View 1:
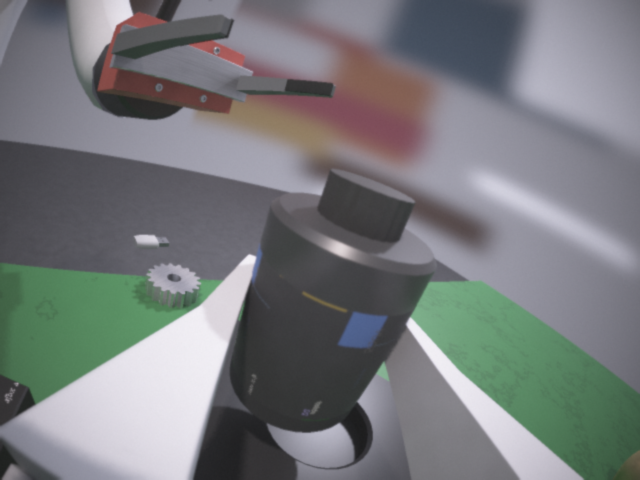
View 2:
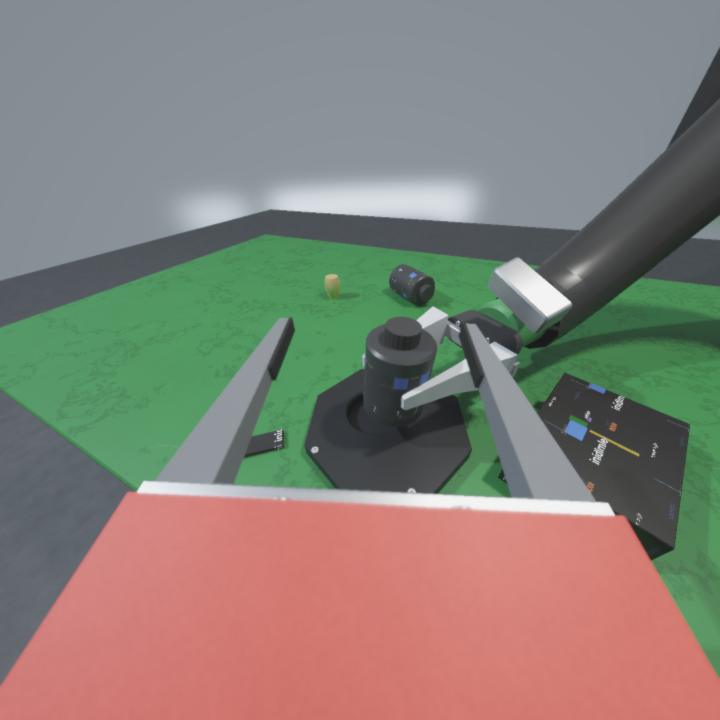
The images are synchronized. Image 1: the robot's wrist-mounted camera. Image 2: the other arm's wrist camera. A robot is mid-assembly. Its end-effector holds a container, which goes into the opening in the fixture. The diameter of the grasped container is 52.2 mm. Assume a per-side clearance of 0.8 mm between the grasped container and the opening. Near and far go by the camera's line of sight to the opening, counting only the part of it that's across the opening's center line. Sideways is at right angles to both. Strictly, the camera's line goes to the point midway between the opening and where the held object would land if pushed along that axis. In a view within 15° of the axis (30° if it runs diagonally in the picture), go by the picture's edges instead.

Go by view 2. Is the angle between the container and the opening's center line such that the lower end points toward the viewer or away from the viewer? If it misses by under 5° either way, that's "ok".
ok
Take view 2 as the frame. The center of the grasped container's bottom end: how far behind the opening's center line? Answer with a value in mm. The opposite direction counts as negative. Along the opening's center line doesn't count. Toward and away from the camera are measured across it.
-16.3
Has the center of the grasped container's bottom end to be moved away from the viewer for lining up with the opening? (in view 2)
Yes
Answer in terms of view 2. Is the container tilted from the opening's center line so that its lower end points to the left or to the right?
Left
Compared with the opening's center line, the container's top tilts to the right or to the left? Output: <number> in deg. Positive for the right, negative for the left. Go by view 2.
4
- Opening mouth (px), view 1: [320, 419]
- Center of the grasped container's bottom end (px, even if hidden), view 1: [292, 381]
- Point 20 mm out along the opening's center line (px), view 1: [336, 394]
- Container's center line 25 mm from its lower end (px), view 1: [311, 337]
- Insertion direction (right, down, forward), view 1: [-0.35, 0.89, 0.29]
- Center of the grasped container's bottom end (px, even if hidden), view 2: [392, 404]
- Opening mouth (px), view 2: [374, 410]
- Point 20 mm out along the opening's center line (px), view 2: [374, 396]
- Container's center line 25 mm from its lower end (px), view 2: [395, 384]
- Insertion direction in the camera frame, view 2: [0.03, 0.78, 0.62]
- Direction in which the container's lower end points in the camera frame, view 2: [-0.04, 0.78, 0.63]
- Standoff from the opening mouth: 27.6 mm
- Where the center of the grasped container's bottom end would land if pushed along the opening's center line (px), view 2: [391, 423]
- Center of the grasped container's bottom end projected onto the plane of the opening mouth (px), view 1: [274, 418]
